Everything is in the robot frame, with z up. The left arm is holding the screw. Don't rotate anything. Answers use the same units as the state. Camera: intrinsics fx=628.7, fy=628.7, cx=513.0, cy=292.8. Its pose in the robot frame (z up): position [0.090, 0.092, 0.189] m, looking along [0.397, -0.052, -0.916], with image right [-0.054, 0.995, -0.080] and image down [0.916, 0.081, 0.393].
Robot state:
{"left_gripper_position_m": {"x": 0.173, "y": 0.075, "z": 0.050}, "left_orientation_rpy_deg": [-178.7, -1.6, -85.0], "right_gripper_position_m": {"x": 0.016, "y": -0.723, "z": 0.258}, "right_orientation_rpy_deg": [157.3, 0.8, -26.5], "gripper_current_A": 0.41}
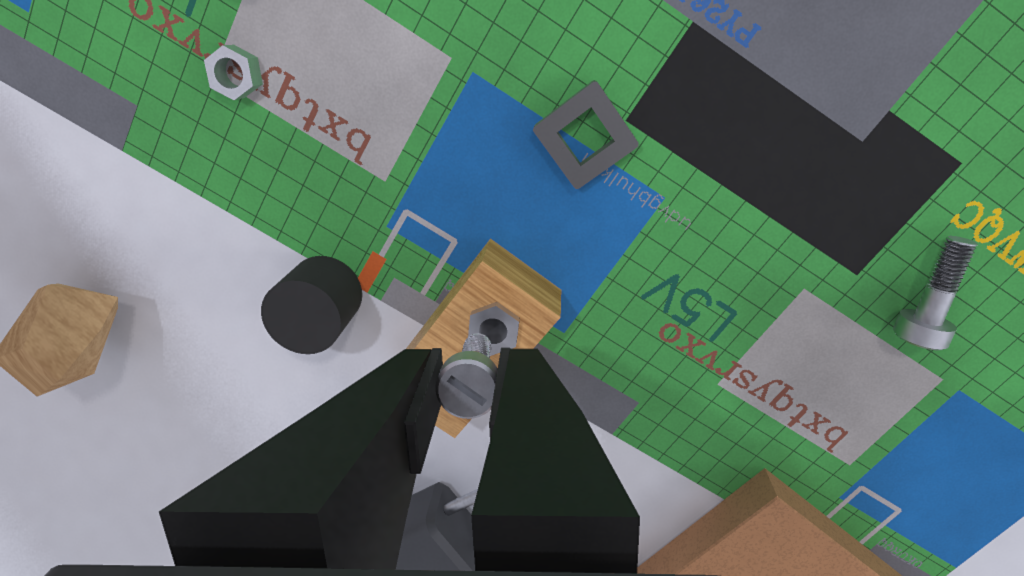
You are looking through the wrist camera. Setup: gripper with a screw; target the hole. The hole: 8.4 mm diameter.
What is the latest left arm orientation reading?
[-178.7, -1.6, -85.0]

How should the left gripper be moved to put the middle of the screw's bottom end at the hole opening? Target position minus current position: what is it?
{"x": -0.002, "y": 0.004, "z": -0.007}
